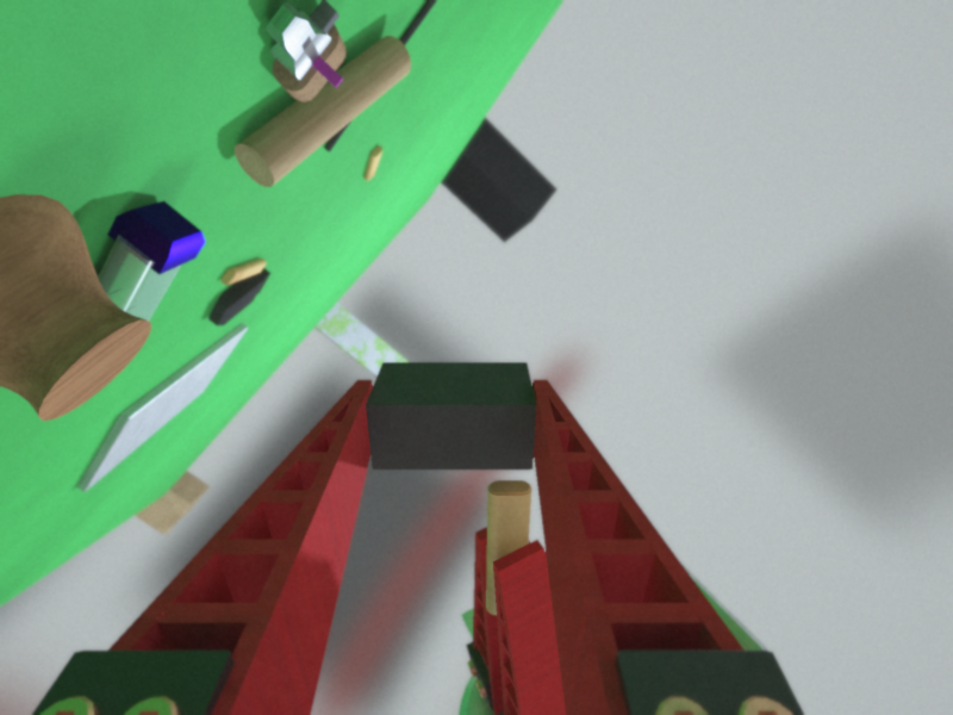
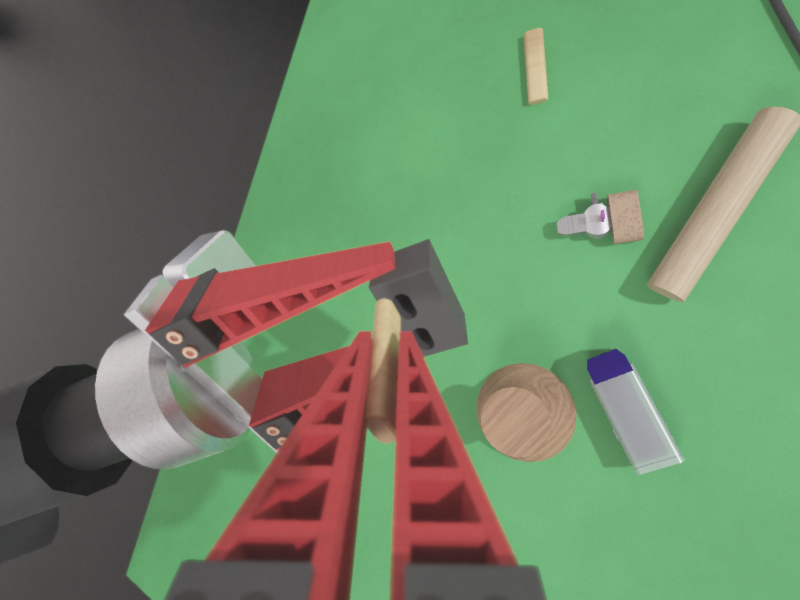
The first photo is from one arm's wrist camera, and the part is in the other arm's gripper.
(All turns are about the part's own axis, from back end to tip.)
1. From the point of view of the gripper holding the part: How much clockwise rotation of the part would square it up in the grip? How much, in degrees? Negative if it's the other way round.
23.4

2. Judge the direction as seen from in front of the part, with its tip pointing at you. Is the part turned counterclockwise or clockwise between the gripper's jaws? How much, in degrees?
23.4 degrees clockwise

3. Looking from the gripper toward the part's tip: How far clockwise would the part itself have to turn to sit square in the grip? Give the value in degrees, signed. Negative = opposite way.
23.4

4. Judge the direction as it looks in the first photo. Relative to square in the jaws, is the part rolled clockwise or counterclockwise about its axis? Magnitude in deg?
23.4 degrees clockwise
